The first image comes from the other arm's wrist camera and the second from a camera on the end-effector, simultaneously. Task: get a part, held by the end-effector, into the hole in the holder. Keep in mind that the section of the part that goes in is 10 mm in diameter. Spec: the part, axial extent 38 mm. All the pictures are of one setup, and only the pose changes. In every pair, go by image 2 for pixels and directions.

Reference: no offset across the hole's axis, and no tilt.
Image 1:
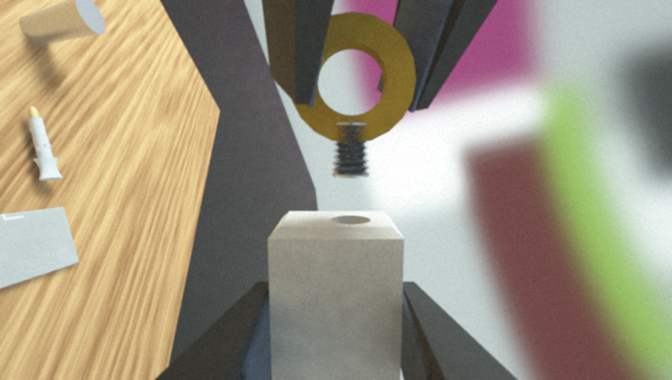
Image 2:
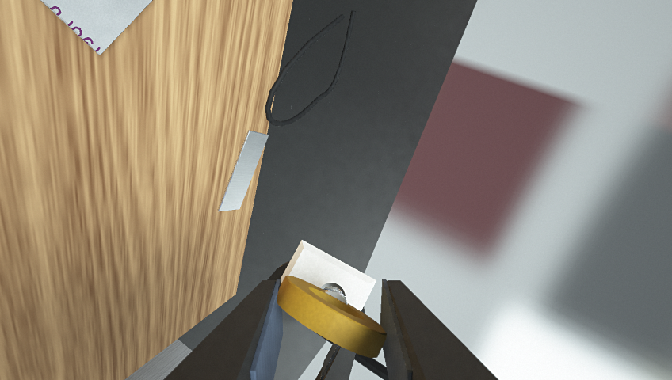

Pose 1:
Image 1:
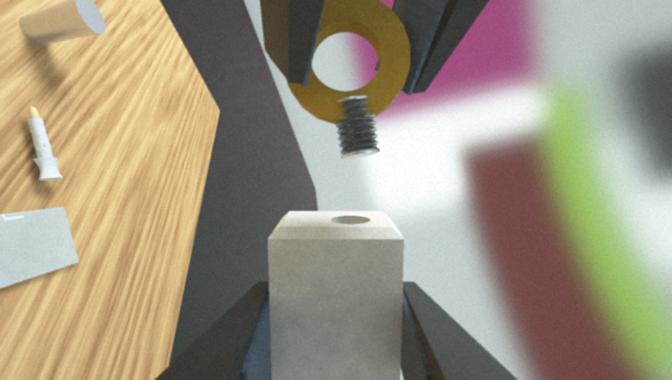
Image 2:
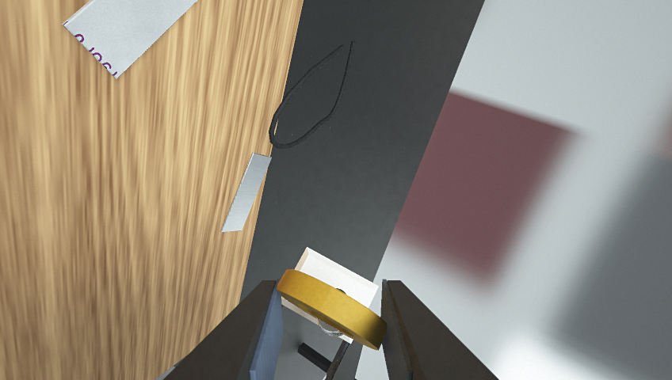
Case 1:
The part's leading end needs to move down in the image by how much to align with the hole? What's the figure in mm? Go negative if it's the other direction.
-4.6
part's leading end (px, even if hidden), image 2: (335, 320)
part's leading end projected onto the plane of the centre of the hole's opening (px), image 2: (335, 315)
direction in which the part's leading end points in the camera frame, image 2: [0.06, 0.46, 0.89]

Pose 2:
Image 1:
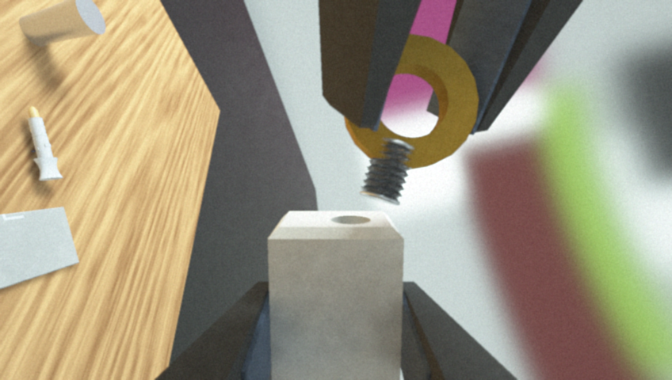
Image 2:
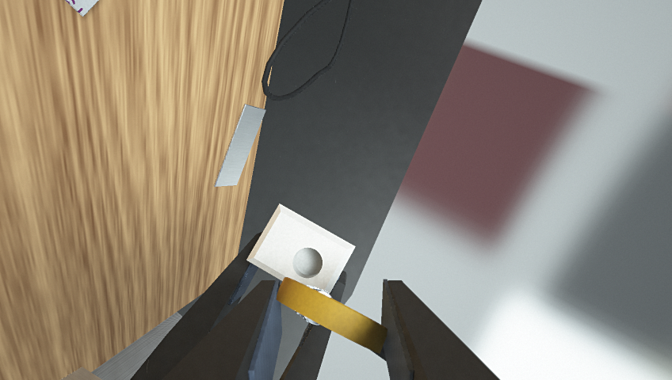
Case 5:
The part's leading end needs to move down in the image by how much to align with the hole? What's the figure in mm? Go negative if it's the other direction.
-11.6
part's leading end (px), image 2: (306, 300)
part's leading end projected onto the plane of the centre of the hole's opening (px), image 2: (308, 297)
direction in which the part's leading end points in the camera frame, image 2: [-0.35, 0.16, 0.92]
